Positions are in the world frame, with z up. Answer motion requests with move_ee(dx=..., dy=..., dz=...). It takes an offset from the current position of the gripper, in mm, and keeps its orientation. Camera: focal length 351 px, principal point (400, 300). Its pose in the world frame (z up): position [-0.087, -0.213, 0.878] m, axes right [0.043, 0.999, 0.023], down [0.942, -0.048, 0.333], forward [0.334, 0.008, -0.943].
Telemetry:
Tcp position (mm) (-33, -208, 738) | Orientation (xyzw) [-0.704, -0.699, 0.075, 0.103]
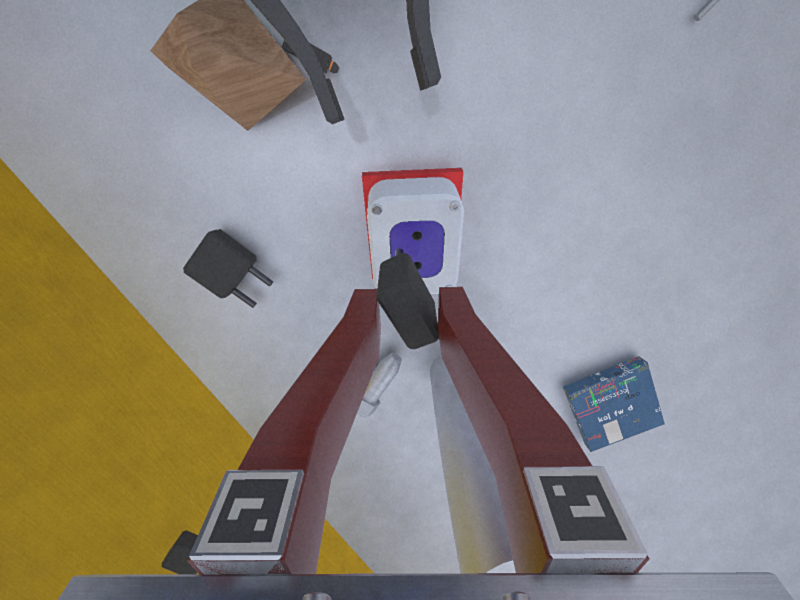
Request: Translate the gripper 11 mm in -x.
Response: move_ee(dx=-11, dy=0, dz=0)

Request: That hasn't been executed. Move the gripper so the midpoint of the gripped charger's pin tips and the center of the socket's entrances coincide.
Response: move_ee(dx=-5, dy=6, dz=-13)
